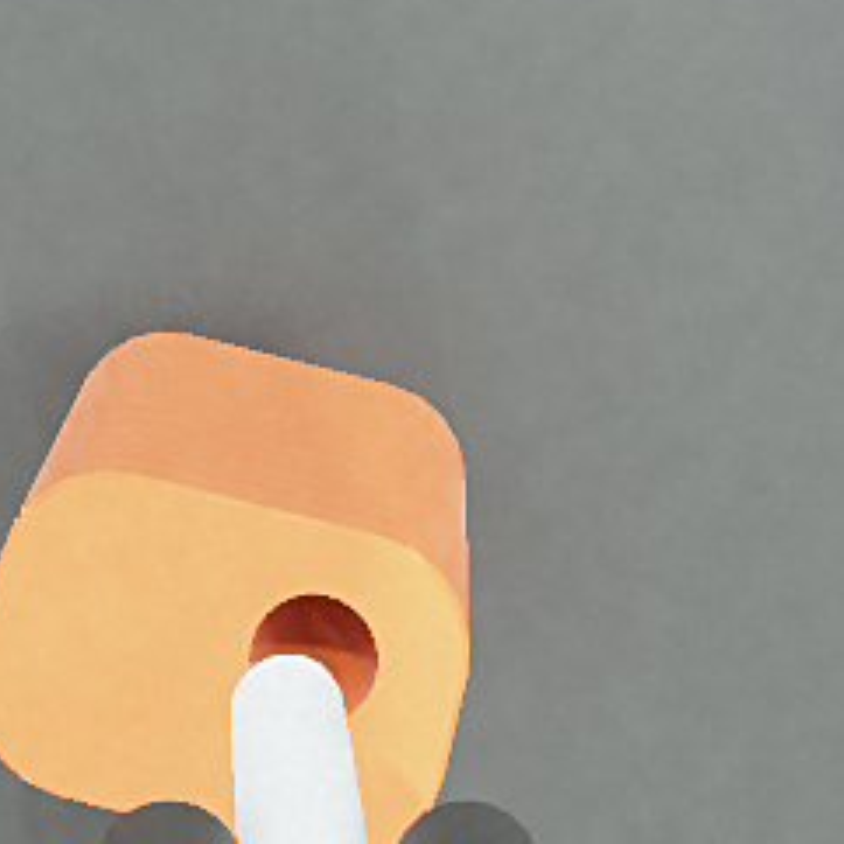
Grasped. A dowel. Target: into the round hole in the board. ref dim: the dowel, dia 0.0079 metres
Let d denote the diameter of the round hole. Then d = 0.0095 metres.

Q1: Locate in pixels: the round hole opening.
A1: [313, 659]

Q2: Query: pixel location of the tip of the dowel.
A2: [287, 712]

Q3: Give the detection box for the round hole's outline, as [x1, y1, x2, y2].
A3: [249, 594, 377, 724]

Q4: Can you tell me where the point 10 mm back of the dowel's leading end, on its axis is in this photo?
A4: [294, 774]

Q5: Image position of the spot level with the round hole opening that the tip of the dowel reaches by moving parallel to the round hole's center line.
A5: [296, 652]

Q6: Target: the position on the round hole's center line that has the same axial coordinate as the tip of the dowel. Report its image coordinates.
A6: [305, 720]

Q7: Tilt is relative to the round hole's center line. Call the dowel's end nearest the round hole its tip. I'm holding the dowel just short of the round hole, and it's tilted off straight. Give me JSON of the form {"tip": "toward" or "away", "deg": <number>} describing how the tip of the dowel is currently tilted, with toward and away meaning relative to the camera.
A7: {"tip": "away", "deg": 2.6}

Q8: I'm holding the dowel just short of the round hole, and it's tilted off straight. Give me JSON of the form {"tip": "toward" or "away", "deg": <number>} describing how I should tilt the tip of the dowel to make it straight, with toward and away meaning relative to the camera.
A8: {"tip": "toward", "deg": 2.6}

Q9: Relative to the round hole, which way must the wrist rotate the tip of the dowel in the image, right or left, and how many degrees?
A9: Right, 6.0 degrees

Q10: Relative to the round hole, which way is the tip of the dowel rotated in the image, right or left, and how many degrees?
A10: Left, 6.0 degrees

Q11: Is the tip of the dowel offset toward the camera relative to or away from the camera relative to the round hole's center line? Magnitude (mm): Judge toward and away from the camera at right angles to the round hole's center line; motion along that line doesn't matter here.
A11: 0 mm
